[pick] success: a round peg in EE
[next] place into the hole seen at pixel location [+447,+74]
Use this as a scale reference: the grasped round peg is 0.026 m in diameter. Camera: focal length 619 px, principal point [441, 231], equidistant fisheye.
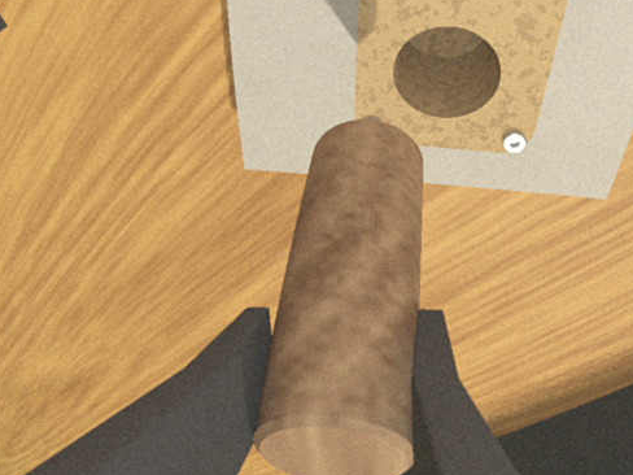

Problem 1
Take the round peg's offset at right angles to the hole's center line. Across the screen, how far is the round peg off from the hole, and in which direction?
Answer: 18 mm to the left
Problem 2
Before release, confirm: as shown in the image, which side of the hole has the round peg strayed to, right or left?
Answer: Left
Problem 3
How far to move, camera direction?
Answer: 5 mm toward the camera.
